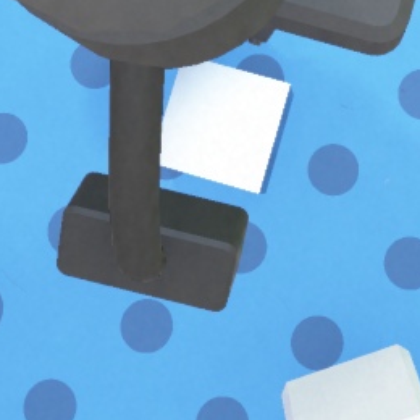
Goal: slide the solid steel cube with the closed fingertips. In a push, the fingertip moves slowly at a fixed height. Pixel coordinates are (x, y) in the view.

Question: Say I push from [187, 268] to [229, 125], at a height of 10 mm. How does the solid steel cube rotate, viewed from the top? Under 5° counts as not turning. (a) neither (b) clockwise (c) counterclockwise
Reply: a

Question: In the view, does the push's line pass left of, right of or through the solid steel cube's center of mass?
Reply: Through it

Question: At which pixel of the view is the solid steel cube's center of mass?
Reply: [225, 126]

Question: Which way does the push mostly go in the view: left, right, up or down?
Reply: up
